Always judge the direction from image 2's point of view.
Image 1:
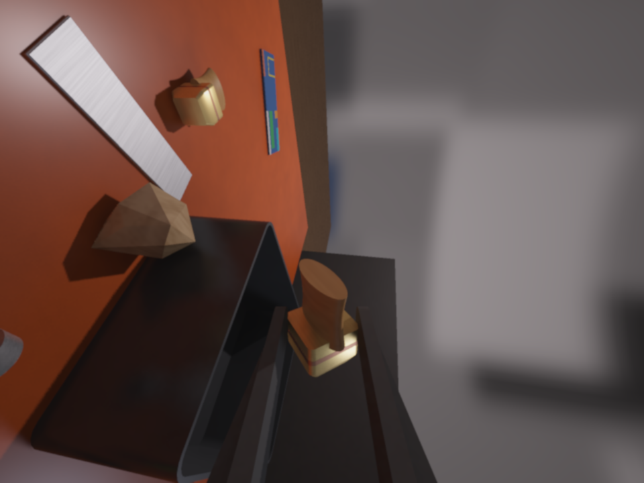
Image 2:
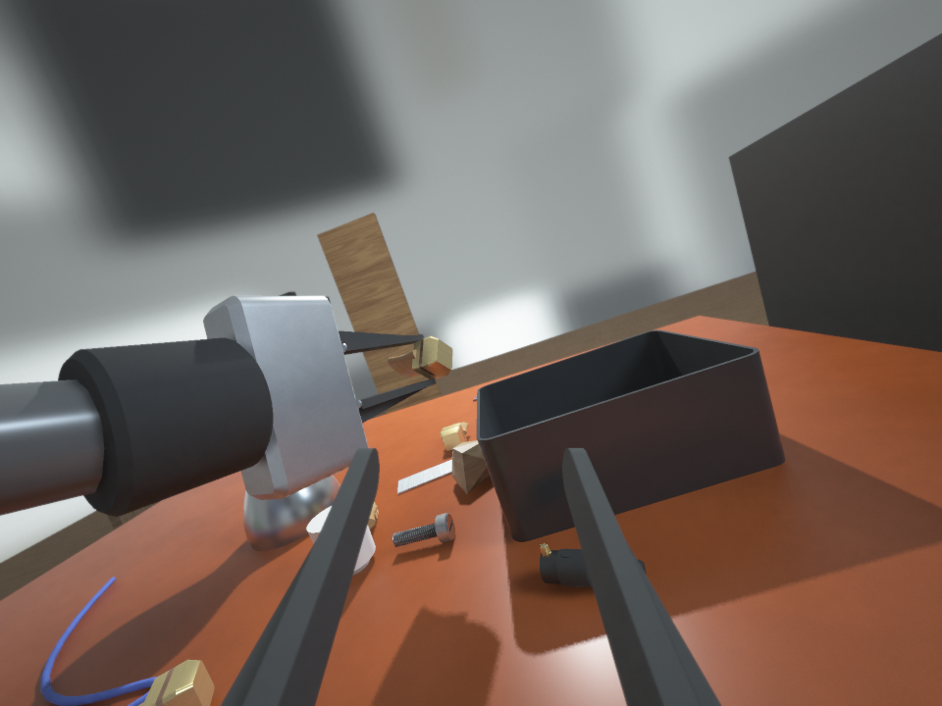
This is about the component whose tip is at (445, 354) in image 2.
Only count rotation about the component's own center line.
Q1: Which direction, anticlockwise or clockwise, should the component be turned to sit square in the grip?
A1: Anticlockwise
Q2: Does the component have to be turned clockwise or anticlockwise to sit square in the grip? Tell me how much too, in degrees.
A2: Anticlockwise, 30°
